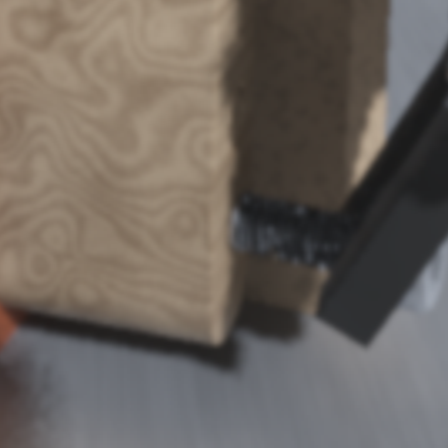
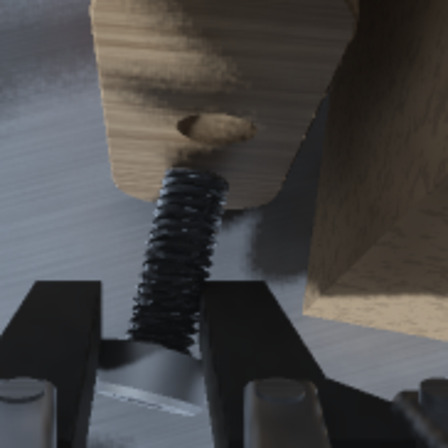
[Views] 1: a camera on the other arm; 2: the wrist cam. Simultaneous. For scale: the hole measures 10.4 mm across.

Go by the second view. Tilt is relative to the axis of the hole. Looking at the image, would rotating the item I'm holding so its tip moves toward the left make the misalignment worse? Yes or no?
No

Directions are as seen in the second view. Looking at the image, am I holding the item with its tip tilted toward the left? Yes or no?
No

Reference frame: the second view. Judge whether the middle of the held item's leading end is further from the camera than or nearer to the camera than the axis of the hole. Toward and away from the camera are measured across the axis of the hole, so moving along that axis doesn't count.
Further

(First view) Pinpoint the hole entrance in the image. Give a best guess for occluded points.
(237, 119)

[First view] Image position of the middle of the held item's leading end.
(239, 219)

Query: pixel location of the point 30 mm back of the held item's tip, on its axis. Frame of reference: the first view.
(420, 261)

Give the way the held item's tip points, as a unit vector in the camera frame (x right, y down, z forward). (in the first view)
[-0.88, -0.11, 0.46]

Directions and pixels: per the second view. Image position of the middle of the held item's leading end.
(197, 177)

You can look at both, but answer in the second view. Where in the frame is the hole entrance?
(216, 129)

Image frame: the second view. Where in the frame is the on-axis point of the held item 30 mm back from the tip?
(149, 385)

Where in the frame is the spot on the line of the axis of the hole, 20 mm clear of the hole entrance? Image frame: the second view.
(205, 284)

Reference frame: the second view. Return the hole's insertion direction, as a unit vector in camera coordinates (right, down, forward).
[0.09, -0.94, 0.33]

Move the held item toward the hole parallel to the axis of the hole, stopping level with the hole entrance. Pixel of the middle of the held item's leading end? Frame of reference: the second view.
(197, 170)

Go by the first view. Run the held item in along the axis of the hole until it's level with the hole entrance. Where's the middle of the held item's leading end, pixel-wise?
(232, 218)

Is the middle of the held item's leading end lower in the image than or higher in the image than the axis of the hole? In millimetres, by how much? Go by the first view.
Lower, 16.0 mm

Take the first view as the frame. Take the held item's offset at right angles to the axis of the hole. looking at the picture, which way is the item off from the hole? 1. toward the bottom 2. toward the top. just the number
1

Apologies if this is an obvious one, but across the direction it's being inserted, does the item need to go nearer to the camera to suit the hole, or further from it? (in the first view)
nearer

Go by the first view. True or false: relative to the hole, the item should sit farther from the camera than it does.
False
